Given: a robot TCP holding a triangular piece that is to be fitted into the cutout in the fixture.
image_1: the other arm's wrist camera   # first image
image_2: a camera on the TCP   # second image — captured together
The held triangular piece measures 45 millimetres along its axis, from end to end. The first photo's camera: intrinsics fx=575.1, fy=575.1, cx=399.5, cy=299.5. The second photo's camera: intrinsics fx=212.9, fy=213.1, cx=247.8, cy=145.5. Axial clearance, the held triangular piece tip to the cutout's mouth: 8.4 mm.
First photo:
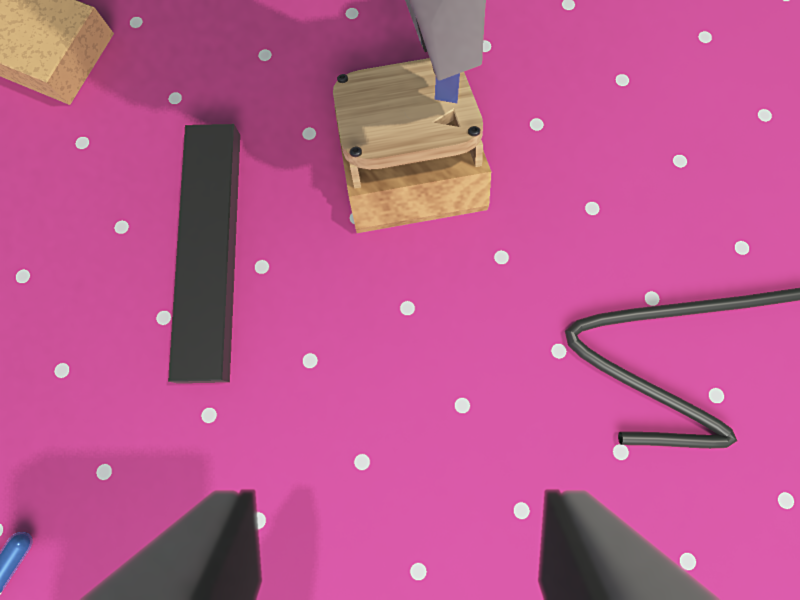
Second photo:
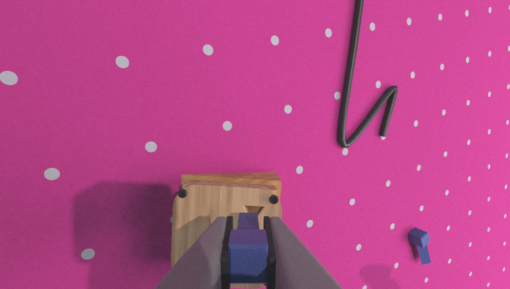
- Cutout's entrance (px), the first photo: [448, 119]
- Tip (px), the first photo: [447, 98]
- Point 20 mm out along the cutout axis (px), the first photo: [448, 77]
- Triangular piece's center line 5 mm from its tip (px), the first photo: [448, 87]
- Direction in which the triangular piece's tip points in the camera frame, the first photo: [0.01, 0.58, 0.81]
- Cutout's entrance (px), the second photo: [253, 212]
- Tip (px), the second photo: [248, 217]
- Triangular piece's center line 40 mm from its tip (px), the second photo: [248, 258]
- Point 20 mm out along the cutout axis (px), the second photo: [253, 228]
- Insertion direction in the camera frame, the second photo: [0.01, -0.09, 1.00]
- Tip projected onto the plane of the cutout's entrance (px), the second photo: [248, 211]
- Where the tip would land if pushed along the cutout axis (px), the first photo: [447, 114]
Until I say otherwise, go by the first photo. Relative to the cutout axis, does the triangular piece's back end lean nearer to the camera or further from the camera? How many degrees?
Further, 1°
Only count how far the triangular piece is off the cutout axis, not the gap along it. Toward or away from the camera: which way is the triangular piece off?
Away from the camera
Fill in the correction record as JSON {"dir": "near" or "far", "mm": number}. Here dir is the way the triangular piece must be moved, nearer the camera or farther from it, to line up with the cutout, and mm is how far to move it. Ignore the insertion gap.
{"dir": "near", "mm": 3}
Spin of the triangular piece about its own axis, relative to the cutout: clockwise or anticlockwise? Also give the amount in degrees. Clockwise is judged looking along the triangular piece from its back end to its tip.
Anticlockwise, 4°
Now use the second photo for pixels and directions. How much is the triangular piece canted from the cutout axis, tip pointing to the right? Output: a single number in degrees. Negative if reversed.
0
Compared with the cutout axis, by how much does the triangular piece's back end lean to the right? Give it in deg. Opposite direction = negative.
0
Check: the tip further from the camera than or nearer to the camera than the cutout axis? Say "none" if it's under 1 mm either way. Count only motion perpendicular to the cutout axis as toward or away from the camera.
none
